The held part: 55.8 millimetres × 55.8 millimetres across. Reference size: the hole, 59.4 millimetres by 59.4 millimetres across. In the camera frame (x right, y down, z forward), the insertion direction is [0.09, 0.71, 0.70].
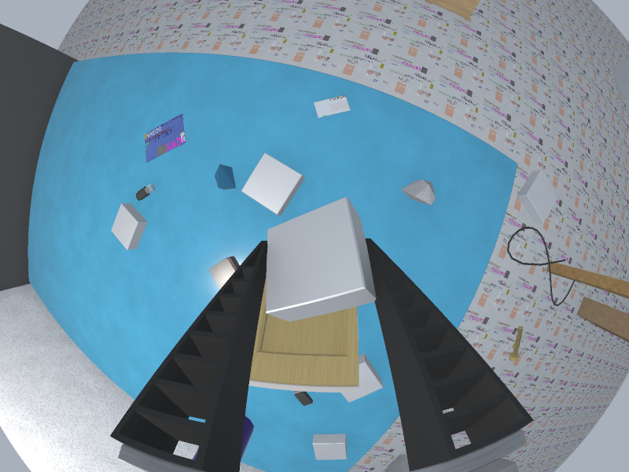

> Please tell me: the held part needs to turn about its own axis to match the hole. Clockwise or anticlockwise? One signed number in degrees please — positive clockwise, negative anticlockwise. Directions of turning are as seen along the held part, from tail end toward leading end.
4.7
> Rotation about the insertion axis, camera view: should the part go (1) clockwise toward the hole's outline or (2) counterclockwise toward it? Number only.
1
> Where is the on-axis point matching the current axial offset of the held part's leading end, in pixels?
[295, 282]
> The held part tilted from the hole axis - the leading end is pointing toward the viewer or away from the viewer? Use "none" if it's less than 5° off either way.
Away
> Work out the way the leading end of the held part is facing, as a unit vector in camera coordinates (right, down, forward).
[0.47, 0.47, 0.75]
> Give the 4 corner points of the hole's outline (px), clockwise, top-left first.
[272, 281], [344, 281], [344, 353], [259, 349]
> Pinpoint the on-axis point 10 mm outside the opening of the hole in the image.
[302, 308]
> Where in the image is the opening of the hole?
[304, 314]
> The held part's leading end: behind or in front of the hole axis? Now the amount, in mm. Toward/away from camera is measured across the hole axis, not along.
Behind, 6 mm
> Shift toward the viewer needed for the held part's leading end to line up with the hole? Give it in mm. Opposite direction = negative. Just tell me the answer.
6
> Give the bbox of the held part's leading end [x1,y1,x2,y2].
[288, 219, 377, 320]
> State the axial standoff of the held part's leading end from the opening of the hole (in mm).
43 mm
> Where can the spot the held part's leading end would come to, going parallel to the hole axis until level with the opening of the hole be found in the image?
[329, 304]
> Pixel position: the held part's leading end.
[326, 269]
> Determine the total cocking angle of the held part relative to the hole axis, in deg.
26.3°
